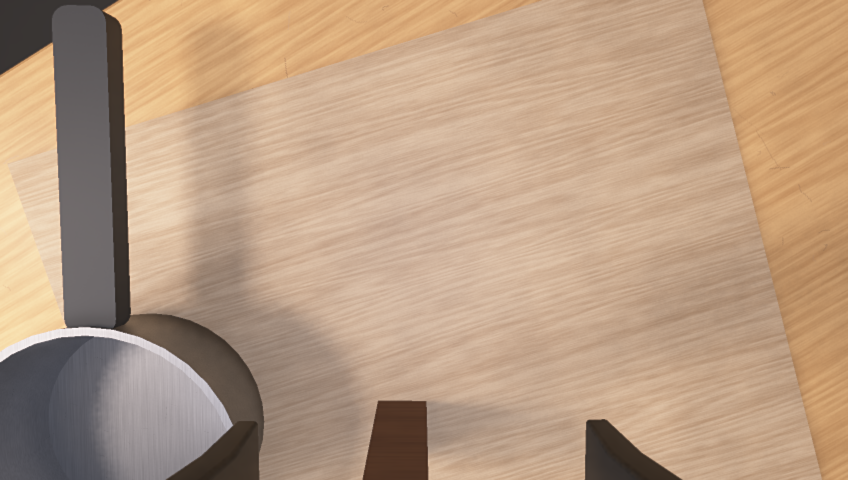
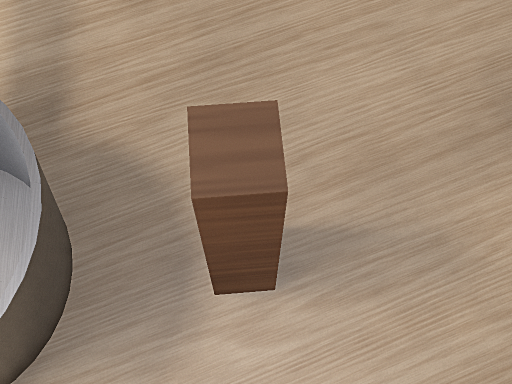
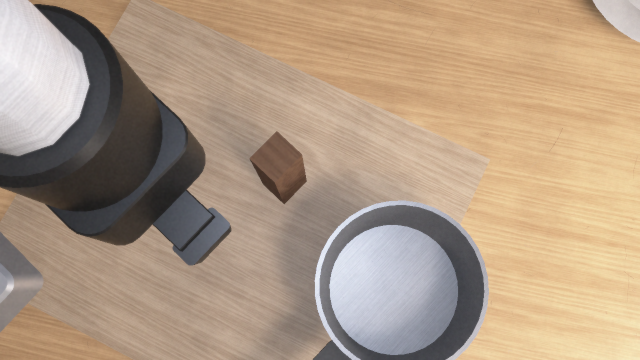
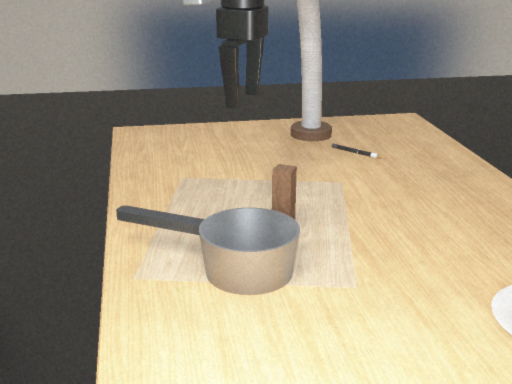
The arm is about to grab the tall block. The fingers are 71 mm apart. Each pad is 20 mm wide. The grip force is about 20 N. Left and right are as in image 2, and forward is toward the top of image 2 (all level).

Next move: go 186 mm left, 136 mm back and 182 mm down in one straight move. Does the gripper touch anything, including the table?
Yes.
